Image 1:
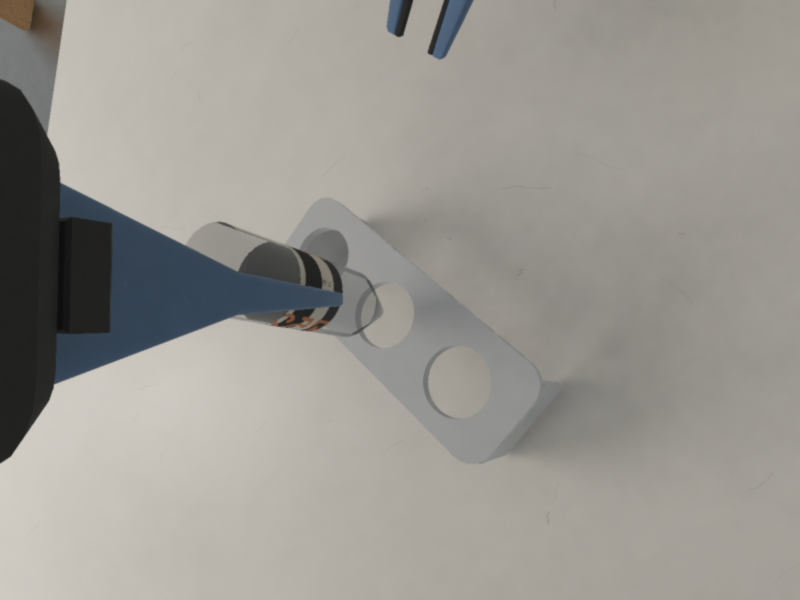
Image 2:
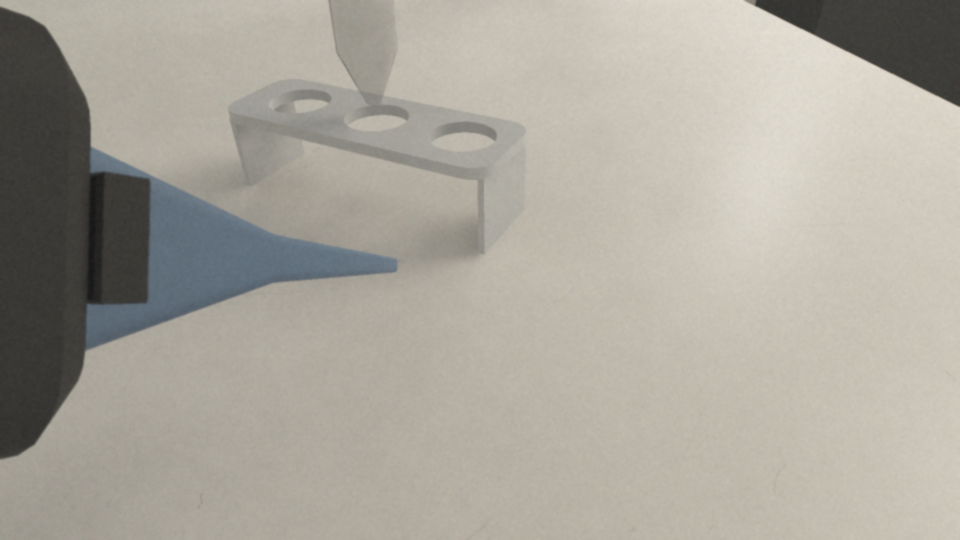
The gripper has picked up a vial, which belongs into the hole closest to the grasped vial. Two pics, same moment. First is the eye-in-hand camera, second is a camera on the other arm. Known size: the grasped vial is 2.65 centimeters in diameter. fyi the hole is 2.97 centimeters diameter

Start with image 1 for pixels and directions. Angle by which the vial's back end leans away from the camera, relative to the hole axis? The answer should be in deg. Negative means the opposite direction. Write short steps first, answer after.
Tip at (376, 311)
20 mm back along its center line: (351, 304)
If it were straight, that would be at (351, 304)
The difference has a component of 0.0 px towards the camera
At about 2.11 px/mm, that's 0.0 / 2.11 = 0.0 mm
Its back end leans asin(0.0 / 20) = 0° that way
Answer: 0
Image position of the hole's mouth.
(383, 314)
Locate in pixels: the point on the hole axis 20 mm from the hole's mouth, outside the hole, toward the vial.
(360, 308)
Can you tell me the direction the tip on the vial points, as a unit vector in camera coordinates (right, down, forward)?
[0.45, 0.14, 0.88]
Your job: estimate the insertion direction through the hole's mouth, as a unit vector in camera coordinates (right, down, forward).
[0.45, 0.14, 0.88]
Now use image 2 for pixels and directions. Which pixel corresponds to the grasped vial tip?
(373, 102)
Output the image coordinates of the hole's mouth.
(376, 117)
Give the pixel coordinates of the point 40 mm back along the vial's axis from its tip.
(362, 9)
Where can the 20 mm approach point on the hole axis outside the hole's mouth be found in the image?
(371, 74)
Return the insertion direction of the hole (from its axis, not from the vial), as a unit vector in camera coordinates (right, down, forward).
[0.01, 0.80, 0.60]
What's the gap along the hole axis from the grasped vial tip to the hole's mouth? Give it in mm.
7.4 mm
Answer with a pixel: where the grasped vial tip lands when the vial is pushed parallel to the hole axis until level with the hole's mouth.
(375, 117)
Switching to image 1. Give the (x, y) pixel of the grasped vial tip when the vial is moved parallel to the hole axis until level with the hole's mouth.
(384, 313)
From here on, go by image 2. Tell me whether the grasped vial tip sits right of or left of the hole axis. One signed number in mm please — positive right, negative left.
-0.6
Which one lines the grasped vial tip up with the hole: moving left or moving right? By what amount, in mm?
Right, 0.6 mm
